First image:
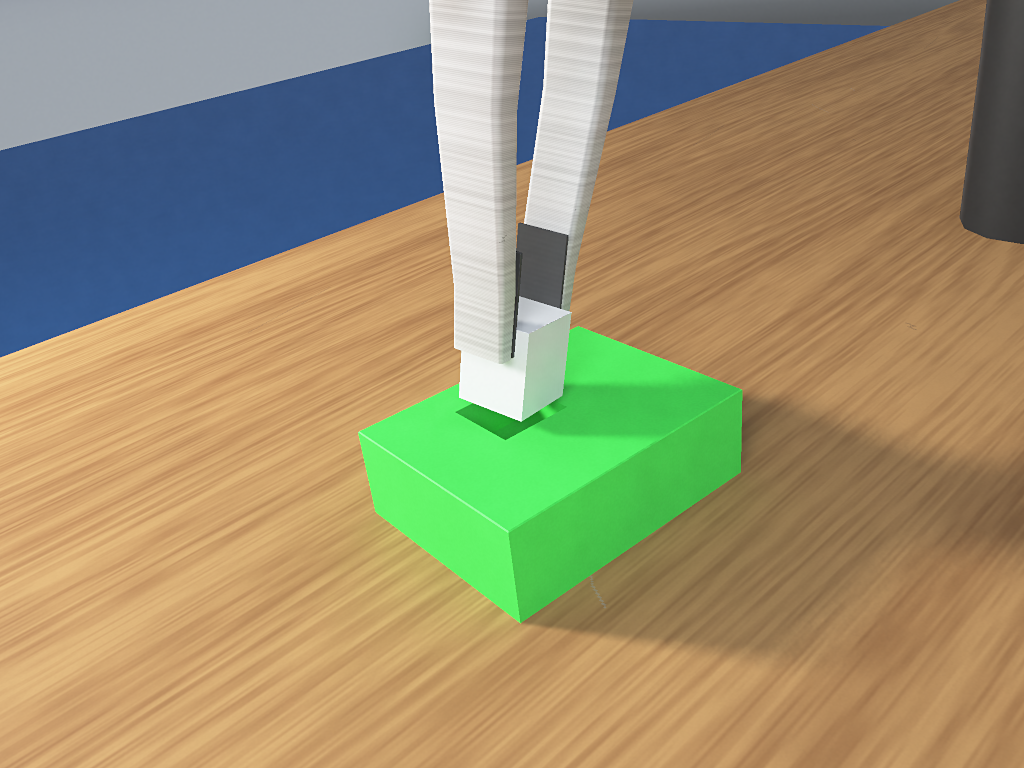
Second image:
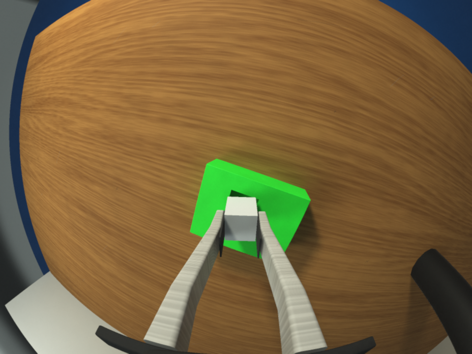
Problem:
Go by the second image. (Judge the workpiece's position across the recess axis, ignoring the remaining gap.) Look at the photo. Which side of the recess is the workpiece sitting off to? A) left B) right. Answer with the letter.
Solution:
B

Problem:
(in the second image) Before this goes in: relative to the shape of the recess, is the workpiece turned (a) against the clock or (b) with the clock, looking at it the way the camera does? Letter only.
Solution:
a

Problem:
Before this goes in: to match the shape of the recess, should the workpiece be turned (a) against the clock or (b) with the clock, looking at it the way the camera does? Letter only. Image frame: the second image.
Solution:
b

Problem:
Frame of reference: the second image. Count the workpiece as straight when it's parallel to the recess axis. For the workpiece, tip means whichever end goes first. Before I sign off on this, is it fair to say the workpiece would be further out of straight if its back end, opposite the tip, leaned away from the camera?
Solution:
Yes

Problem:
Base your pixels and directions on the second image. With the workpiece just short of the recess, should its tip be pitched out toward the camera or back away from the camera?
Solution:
Back away from the camera

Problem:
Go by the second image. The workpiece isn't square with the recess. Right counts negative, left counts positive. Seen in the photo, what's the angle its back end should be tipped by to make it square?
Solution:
10.0°
